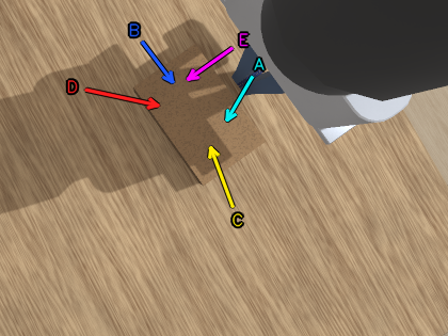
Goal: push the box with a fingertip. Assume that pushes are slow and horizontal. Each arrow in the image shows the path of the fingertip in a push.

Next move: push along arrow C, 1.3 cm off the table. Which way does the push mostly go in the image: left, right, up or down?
up

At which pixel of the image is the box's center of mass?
(197, 115)

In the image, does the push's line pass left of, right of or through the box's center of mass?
Through it

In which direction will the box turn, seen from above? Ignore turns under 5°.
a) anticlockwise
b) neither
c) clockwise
b
